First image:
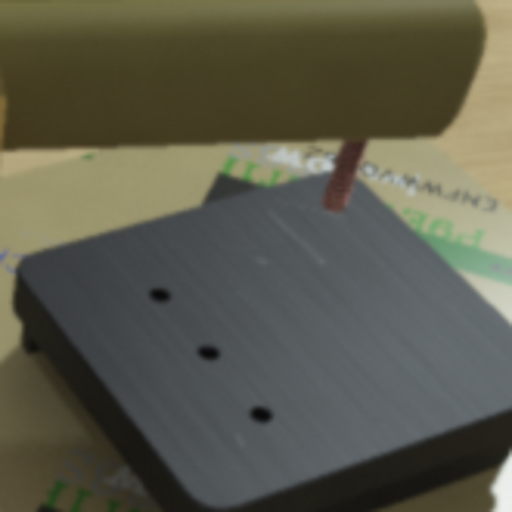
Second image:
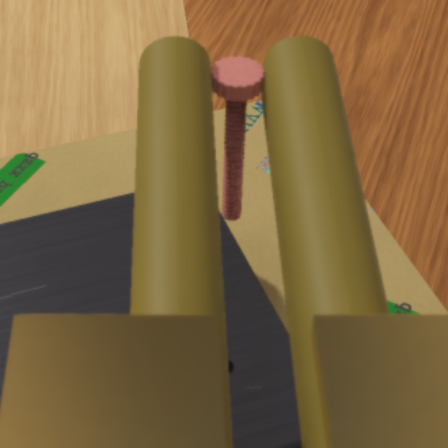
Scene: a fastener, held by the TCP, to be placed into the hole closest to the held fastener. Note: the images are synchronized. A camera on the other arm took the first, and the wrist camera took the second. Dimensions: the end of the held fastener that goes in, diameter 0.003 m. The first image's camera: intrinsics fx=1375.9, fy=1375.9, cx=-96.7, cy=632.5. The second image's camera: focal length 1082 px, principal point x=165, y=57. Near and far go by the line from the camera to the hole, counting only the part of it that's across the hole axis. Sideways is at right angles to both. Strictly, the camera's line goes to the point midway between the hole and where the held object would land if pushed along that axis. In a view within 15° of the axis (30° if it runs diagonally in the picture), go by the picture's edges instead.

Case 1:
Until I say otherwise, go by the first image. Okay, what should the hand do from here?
It's lined up and straight, so slide it straight in.
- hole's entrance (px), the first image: x=261, y=414
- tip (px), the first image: x=333, y=205
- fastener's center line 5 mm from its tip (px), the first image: x=346, y=169
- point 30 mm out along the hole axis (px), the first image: x=322, y=238
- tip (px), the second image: x=231, y=214
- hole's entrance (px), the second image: x=224, y=366
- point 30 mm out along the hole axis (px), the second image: x=230, y=237
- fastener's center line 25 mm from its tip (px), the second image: x=237, y=79
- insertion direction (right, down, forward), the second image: [0.00, 0.82, 0.58]
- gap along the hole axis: 35 mm
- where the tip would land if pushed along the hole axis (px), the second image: x=224, y=366
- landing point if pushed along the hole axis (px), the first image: x=261, y=414
